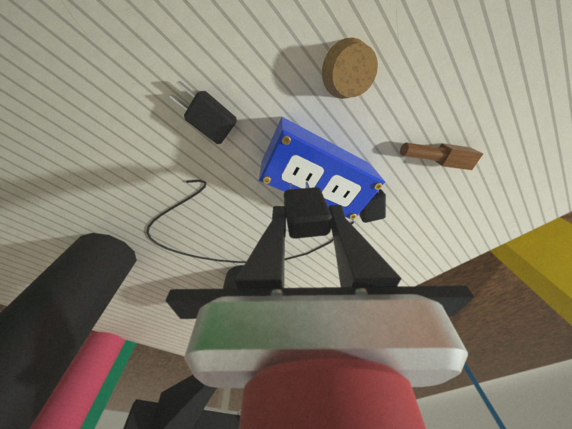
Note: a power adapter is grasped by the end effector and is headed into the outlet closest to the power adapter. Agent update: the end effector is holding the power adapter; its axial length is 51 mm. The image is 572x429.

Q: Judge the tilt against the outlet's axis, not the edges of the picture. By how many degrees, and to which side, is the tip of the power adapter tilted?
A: 3° to the left
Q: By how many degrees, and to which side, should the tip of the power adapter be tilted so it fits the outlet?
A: 3° to the right
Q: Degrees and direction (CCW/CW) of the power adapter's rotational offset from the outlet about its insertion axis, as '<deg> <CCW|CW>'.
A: 28 CCW
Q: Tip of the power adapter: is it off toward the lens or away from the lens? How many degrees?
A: Toward the lens, 5°
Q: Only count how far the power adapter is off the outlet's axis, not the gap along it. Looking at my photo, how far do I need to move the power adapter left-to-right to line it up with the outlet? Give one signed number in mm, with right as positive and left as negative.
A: +5.0 mm
